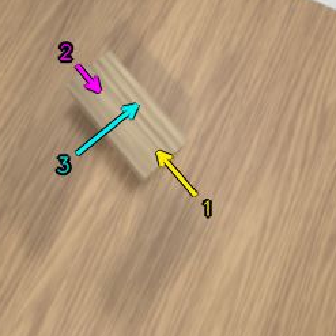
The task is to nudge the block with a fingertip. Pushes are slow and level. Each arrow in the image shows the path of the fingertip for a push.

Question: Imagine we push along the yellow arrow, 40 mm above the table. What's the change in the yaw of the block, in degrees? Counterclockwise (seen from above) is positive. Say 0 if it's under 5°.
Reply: 0
